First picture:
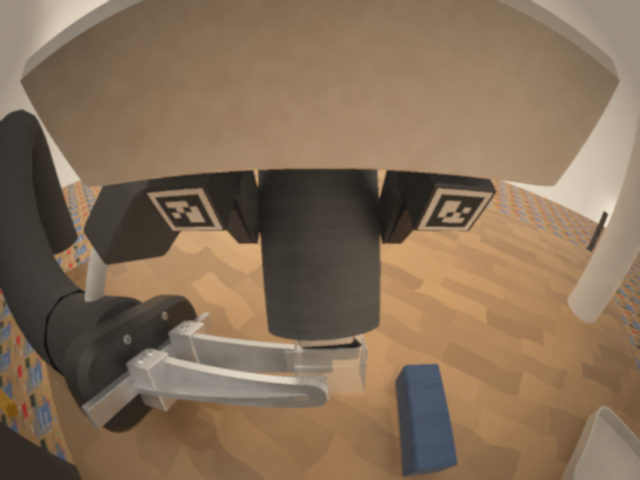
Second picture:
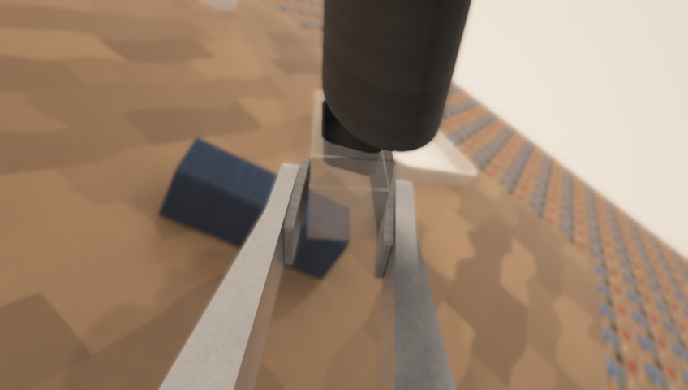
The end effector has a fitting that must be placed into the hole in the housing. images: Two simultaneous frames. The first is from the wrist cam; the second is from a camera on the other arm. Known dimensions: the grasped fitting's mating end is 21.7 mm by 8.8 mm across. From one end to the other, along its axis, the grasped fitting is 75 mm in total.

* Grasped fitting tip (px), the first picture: (325, 340)
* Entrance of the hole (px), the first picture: (330, 341)
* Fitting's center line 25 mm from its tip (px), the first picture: (322, 281)
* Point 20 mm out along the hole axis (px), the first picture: (331, 297)
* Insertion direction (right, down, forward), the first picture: [0.00, 0.99, 0.13]
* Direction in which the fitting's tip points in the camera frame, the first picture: [0.04, 1.00, 0.09]
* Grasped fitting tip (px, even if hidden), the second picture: (375, 114)
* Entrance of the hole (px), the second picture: (350, 120)
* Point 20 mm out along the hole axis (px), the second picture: (361, 28)
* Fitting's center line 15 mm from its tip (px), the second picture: (384, 45)
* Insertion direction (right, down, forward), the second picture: [-0.10, 0.77, 0.63]
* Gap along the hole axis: 3 mm
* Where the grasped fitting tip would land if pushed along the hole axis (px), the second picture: (373, 127)
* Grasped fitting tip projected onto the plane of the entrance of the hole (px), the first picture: (325, 347)

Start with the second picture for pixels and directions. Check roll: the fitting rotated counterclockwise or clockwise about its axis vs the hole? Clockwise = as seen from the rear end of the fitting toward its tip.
Counterclockwise

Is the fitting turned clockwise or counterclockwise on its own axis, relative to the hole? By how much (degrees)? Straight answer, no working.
4° counterclockwise

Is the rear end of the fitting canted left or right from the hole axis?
Left

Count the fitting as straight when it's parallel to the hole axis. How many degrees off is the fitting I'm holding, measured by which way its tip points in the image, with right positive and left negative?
2°

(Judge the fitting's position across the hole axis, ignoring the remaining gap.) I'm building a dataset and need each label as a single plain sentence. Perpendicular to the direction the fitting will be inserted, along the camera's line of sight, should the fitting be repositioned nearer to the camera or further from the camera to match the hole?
It should be repositioned further from the camera.

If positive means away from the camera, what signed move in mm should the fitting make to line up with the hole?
+2 mm

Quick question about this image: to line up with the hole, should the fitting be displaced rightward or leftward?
It should be displaced leftward.

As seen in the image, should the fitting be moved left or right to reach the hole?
Left

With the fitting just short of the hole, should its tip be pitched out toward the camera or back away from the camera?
Out toward the camera

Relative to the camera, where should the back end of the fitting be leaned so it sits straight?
Away from the camera
